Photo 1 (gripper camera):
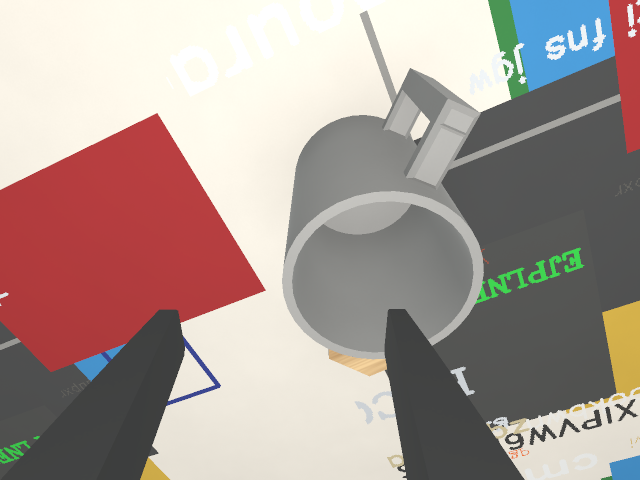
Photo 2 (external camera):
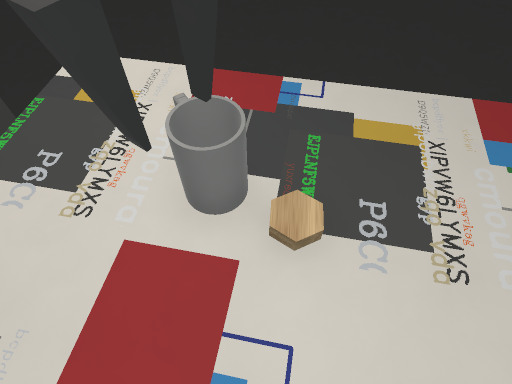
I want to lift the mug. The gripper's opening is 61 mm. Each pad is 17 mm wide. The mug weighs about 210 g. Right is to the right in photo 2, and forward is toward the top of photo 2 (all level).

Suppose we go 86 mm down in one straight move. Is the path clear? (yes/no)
yes
